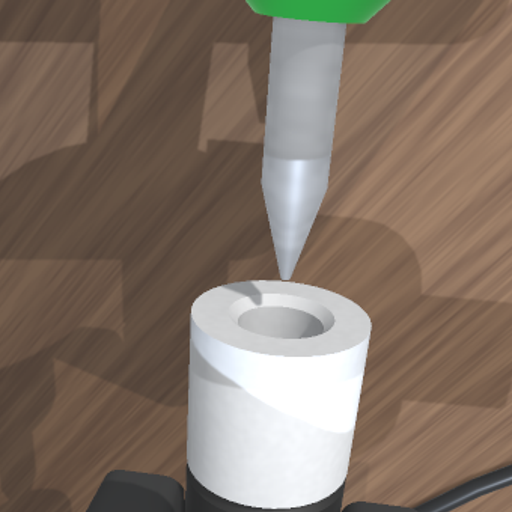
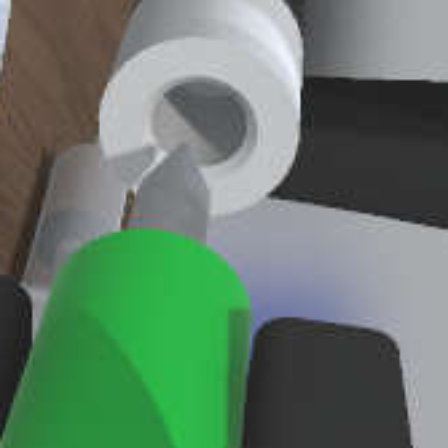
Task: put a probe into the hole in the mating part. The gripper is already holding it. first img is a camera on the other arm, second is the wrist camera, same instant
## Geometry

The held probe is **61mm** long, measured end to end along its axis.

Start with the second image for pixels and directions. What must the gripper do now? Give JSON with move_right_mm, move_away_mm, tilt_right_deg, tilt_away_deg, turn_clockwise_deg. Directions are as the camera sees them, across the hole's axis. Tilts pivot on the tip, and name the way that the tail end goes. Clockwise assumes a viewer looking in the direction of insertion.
{"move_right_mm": 0.7, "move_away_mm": -0.1, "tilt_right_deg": 0, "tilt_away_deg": 0, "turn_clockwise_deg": 0}
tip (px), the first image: [285, 278]
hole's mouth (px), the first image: [281, 314]
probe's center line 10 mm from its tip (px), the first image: [298, 144]
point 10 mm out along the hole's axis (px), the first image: [294, 186]
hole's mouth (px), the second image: [198, 130]
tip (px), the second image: [184, 147]
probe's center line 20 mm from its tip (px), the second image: [149, 315]
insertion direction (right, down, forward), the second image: [0.10, -0.47, 0.88]
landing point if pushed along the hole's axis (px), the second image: [188, 128]
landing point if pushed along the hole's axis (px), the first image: [282, 311]
